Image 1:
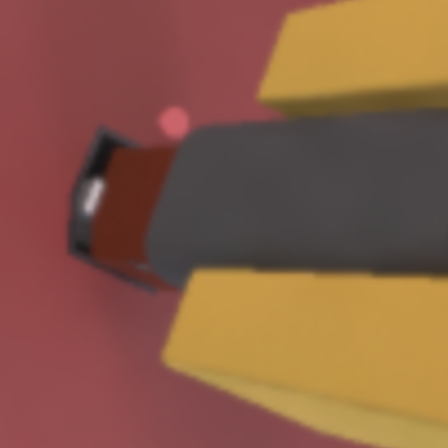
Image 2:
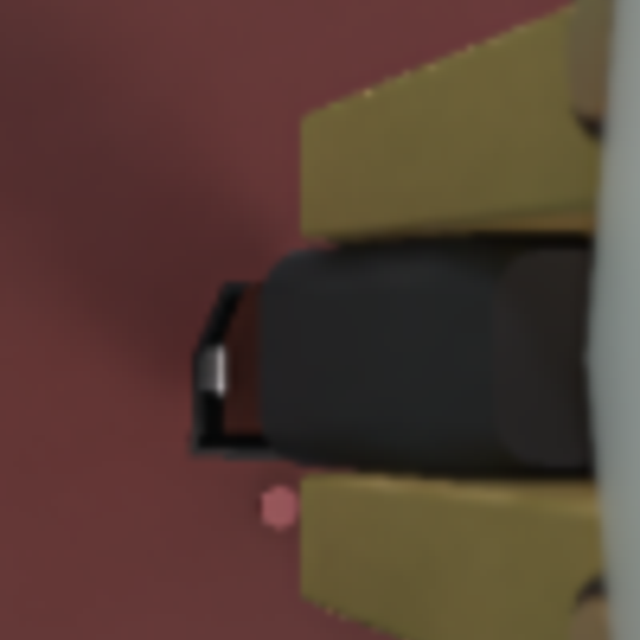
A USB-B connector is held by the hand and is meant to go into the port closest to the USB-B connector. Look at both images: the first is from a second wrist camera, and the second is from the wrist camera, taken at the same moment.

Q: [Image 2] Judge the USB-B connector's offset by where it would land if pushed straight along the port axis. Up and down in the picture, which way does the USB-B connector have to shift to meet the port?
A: Down

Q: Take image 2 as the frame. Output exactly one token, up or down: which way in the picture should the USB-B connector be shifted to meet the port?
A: down

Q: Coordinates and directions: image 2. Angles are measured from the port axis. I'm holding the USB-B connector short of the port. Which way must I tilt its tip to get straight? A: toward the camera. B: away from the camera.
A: A
